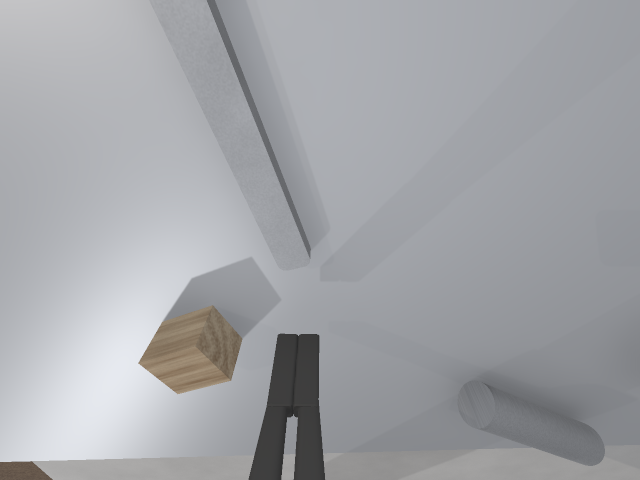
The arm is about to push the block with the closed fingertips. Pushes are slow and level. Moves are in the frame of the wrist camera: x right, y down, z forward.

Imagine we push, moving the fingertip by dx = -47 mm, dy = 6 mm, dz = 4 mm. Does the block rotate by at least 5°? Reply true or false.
true

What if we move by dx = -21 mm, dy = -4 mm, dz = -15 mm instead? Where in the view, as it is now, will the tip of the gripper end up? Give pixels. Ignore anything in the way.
(245, 343)
